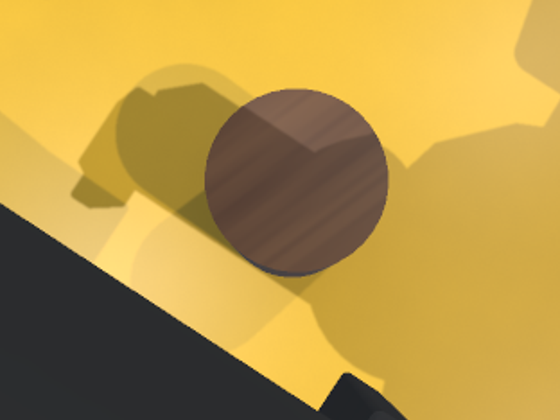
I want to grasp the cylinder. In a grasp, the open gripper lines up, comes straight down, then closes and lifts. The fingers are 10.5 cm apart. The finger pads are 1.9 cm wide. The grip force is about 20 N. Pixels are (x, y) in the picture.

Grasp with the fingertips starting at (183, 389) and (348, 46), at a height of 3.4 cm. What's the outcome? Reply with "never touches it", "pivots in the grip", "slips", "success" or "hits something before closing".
success
